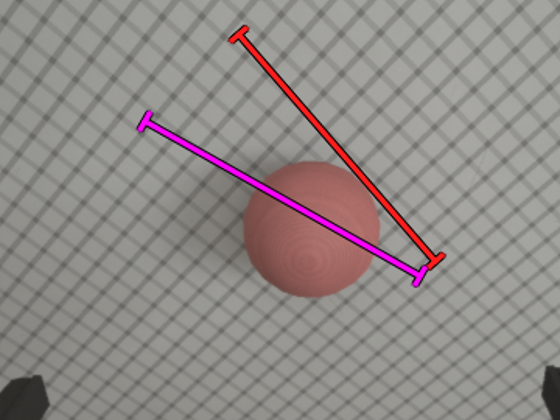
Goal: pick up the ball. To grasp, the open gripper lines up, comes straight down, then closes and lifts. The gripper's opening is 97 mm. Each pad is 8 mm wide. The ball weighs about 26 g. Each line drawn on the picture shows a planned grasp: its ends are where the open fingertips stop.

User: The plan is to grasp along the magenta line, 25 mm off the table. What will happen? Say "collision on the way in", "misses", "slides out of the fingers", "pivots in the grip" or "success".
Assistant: success
